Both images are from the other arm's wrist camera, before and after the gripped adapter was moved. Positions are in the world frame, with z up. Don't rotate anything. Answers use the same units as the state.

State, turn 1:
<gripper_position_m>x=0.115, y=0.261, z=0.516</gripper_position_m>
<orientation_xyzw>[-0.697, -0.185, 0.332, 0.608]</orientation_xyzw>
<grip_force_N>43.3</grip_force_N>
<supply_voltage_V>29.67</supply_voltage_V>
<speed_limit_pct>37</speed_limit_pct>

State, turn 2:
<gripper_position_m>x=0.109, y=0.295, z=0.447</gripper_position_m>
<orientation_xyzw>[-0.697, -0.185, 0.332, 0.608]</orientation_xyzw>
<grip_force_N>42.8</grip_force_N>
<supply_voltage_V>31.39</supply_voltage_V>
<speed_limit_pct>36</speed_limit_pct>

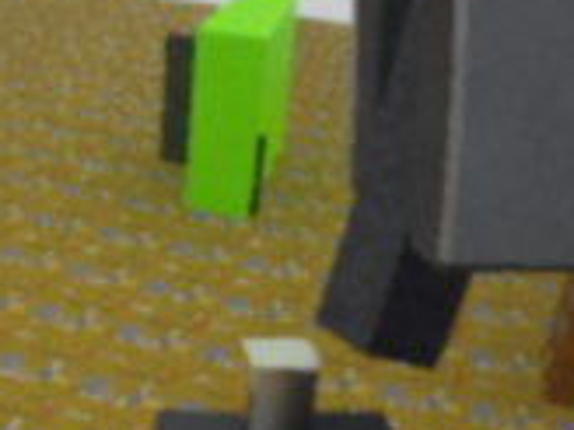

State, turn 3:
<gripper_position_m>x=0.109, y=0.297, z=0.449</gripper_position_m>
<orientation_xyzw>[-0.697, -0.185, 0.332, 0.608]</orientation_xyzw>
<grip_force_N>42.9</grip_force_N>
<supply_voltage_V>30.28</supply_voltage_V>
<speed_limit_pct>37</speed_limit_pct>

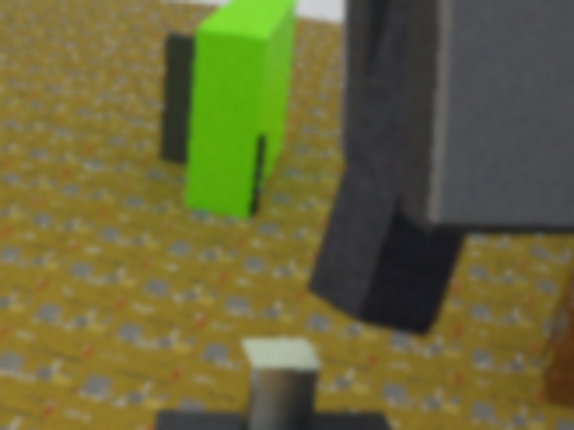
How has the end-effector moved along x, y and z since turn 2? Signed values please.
x=0.000, y=0.002, z=0.002
